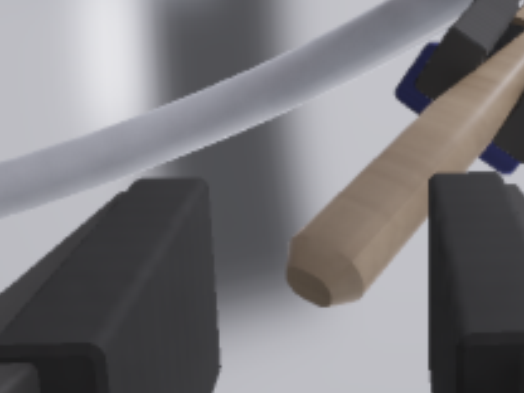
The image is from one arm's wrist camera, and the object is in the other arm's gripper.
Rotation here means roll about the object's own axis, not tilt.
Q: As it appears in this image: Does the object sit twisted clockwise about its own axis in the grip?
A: No
